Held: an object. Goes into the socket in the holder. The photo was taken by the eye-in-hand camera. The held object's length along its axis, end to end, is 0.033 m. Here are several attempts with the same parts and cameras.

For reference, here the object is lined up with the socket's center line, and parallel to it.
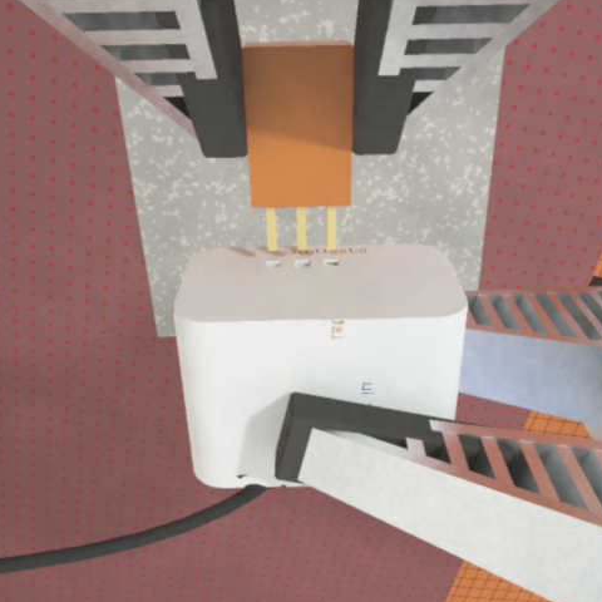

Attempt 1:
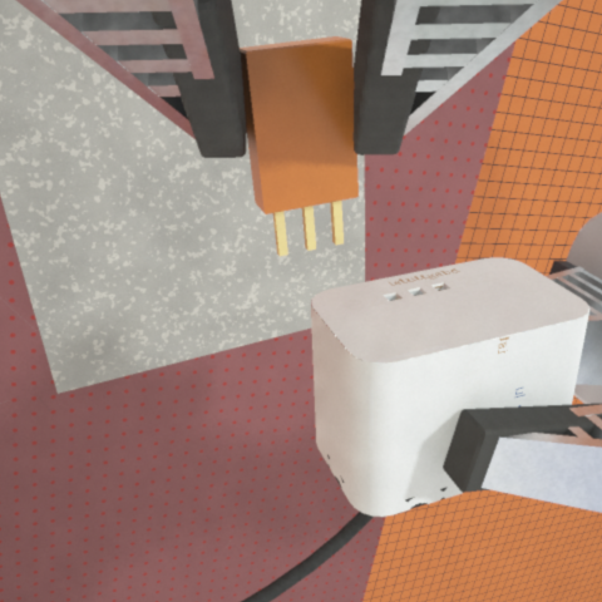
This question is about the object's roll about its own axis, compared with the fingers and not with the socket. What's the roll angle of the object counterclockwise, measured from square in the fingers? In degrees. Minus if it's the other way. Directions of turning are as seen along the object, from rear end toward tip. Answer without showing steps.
+18
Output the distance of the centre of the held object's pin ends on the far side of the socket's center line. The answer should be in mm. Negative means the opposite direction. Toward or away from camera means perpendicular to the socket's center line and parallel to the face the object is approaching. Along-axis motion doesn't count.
-7.3
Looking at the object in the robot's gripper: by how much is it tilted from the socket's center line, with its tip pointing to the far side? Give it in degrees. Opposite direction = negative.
0
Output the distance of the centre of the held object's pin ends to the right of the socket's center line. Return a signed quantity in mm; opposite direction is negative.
-19.2

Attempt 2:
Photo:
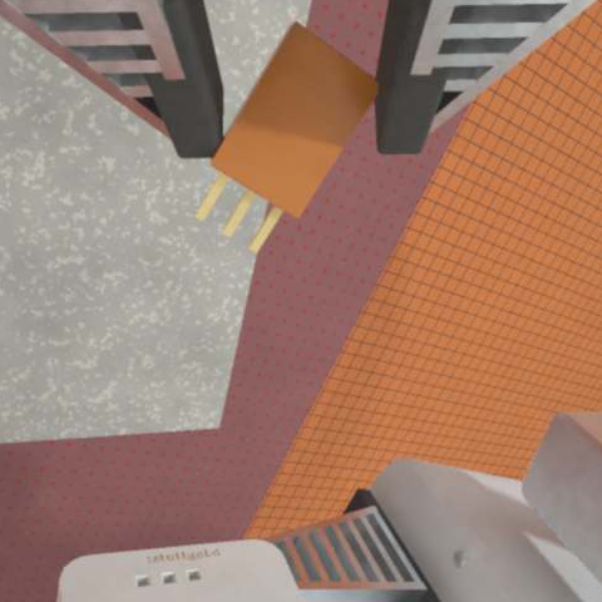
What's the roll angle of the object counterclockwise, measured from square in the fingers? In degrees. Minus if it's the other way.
+9
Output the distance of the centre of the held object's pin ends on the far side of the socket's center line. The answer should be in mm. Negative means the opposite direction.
+6.7
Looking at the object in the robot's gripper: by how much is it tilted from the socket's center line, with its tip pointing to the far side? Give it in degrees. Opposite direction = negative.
-8
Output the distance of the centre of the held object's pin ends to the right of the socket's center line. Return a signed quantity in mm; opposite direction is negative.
-2.3

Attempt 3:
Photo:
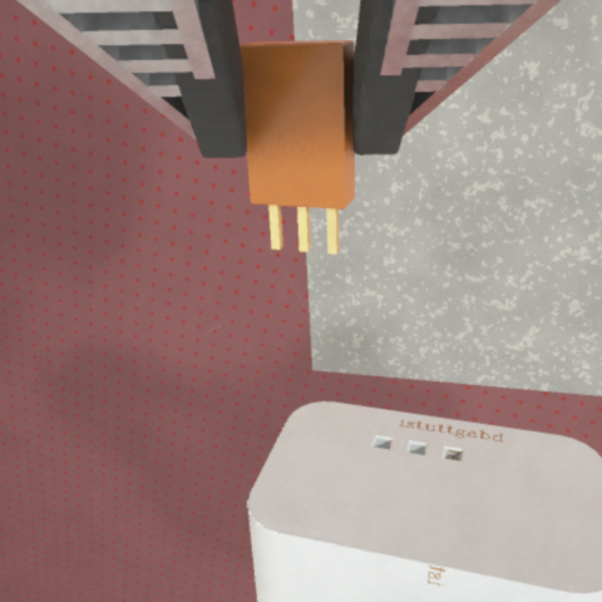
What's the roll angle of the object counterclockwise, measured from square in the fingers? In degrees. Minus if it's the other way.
-19
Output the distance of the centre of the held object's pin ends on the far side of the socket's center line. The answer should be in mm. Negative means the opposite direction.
+29.2
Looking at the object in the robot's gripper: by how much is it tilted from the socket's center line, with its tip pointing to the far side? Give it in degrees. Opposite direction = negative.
-3
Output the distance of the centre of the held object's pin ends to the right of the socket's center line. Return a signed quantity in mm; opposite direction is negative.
-17.6

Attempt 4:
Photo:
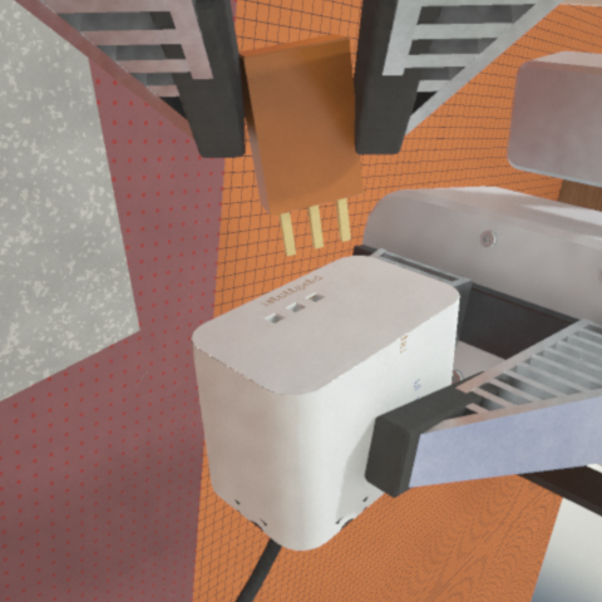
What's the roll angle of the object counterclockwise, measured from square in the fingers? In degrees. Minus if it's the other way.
+18
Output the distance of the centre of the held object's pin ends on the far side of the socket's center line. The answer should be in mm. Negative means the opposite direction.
+1.7
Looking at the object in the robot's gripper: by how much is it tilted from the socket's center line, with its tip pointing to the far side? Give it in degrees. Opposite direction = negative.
0
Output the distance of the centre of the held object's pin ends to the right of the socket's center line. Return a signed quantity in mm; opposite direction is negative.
+4.3

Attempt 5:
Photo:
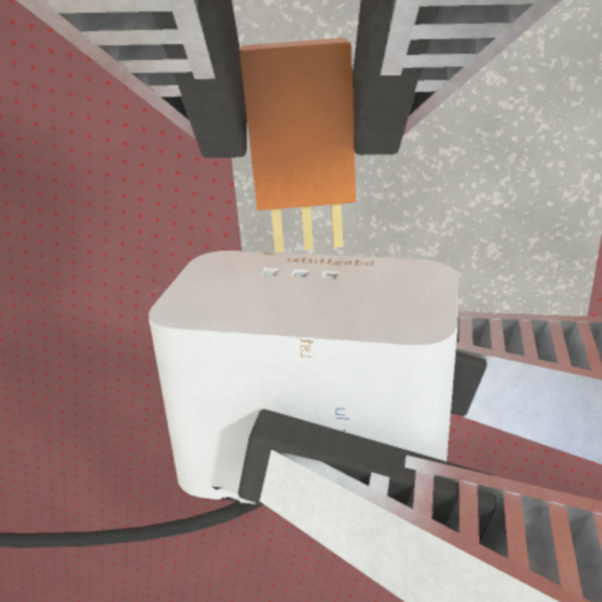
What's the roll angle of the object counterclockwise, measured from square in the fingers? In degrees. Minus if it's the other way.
+3
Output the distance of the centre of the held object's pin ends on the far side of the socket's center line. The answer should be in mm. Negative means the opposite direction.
+6.3
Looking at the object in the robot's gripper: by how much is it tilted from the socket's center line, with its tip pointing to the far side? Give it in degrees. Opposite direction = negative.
0
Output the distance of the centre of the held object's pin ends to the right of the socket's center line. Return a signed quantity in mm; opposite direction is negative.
+1.7

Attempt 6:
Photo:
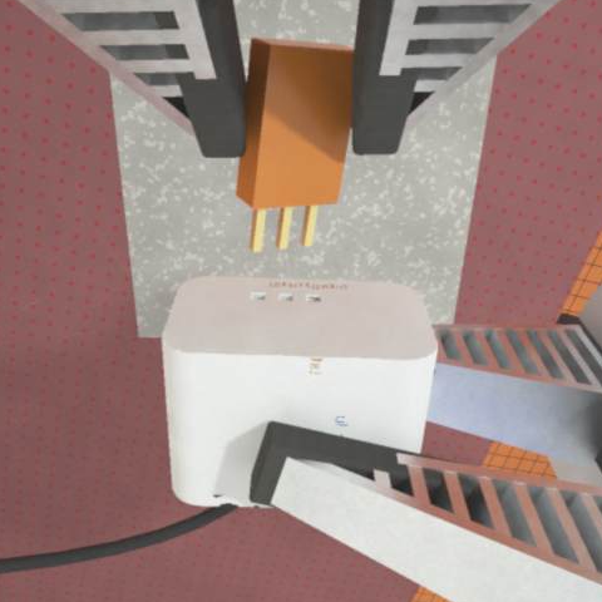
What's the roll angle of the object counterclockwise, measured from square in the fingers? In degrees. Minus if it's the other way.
+31
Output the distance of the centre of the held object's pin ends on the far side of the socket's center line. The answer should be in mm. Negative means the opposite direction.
-3.2
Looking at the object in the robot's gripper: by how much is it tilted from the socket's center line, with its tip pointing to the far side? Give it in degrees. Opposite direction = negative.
0
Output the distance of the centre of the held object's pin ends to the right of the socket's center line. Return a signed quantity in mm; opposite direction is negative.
-1.2

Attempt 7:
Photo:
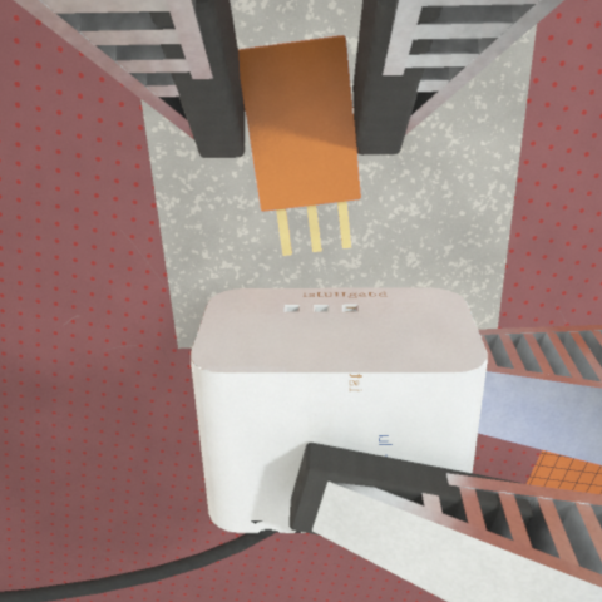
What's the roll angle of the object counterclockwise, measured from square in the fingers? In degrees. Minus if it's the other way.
0
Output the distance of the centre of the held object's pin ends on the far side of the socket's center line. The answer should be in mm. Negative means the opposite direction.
+2.3
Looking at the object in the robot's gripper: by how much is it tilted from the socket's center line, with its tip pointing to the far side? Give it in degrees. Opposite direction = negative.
-5
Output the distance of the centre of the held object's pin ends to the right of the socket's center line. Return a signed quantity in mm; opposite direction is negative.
-0.6
